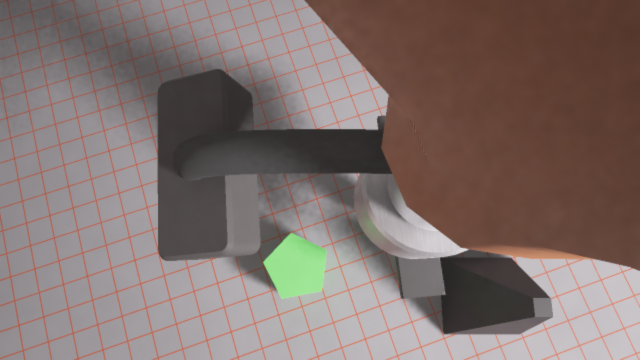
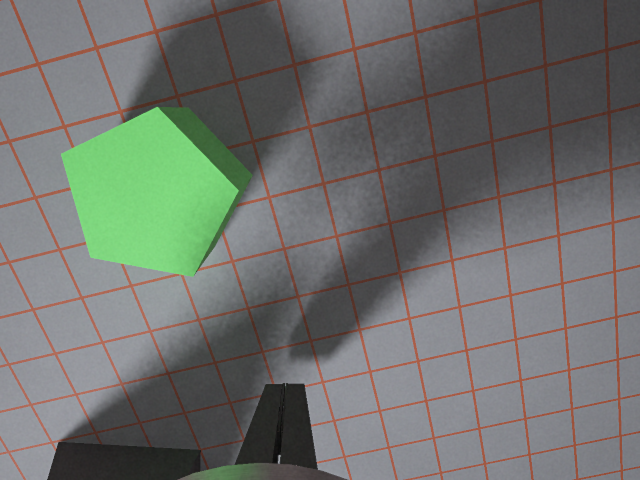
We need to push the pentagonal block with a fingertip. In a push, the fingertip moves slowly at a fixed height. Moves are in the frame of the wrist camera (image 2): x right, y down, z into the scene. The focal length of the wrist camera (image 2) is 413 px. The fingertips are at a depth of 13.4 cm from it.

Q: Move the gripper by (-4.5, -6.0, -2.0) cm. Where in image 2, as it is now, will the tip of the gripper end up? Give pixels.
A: (117, 201)

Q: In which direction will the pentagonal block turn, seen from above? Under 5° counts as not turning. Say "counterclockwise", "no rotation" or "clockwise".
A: clockwise
